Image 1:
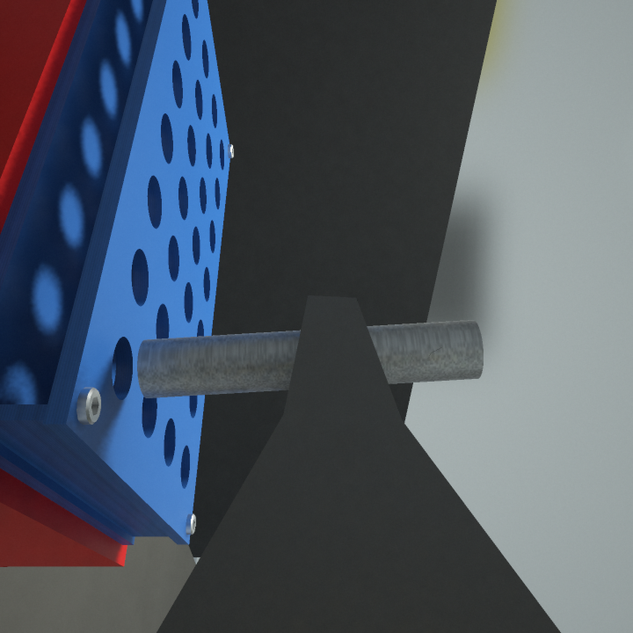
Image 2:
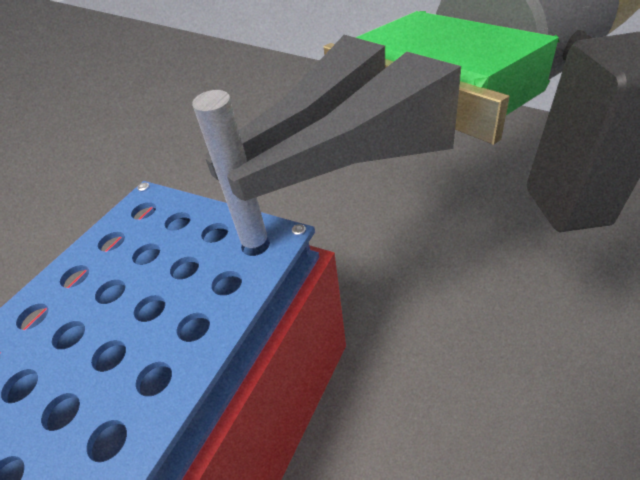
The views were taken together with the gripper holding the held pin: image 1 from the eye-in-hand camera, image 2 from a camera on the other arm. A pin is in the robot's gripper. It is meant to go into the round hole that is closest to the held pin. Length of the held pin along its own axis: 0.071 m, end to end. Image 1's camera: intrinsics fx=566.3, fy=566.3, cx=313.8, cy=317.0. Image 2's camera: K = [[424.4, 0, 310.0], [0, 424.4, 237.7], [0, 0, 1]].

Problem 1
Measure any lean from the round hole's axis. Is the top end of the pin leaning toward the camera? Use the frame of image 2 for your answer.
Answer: Yes
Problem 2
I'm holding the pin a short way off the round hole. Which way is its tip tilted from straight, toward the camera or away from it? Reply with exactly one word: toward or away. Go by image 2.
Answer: away
